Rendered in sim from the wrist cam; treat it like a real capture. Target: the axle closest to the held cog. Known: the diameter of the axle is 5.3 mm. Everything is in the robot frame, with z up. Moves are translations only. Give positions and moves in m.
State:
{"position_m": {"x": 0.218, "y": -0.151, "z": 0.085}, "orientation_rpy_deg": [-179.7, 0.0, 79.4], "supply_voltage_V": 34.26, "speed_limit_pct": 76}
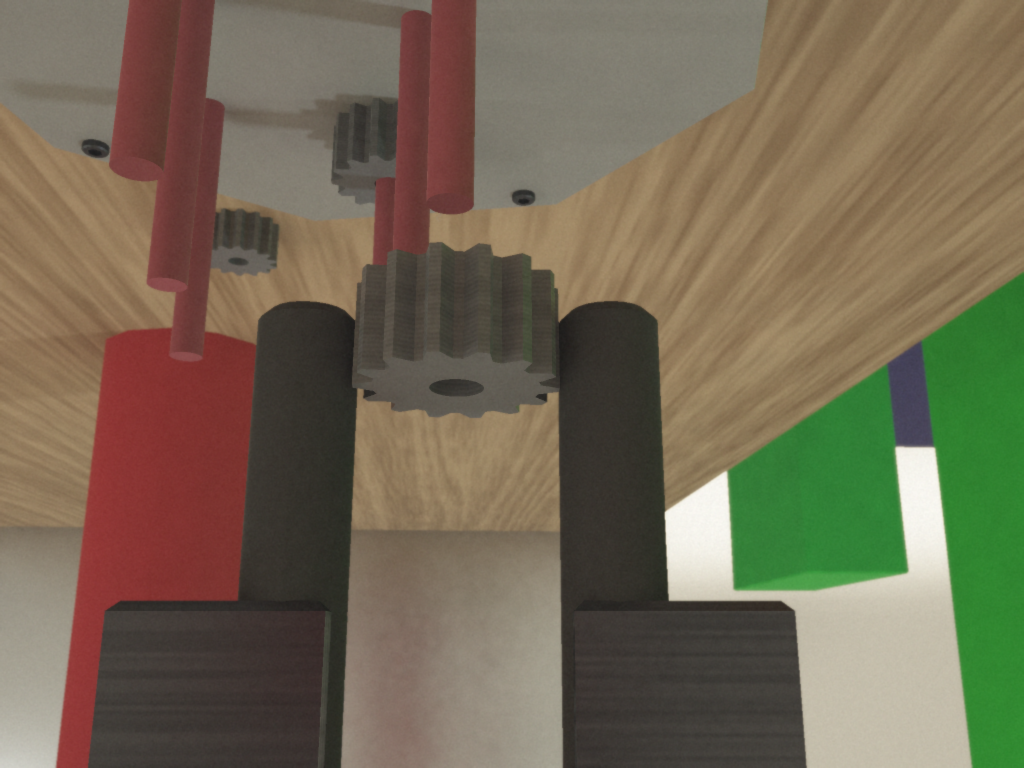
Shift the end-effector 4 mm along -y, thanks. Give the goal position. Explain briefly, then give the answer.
Now at {"x": 0.218, "y": -0.151, "z": 0.085}
Move by {"x": 0.000, "y": -0.004, "z": 0.000}
x: 0.218 + 0.000 = 0.218
y: -0.151 - 0.004 = -0.155
z: 0.085 + 0.000 = 0.085
Answer: {"x": 0.218, "y": -0.155, "z": 0.085}
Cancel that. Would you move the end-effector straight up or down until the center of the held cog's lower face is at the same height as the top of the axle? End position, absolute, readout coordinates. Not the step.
{"x": 0.218, "y": -0.151, "z": 0.075}
